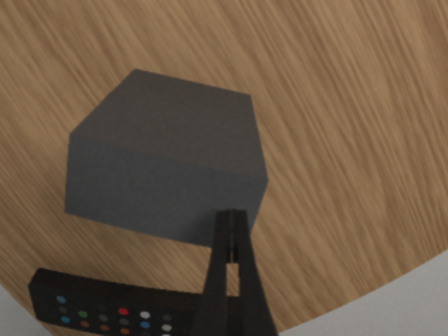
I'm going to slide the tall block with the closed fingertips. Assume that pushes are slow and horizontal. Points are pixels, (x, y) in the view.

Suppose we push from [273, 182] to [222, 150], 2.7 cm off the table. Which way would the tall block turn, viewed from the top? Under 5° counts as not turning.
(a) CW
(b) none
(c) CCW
b

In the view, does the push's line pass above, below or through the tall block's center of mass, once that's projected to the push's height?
Through it

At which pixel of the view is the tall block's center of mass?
[176, 142]

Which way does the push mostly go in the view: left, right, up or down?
left
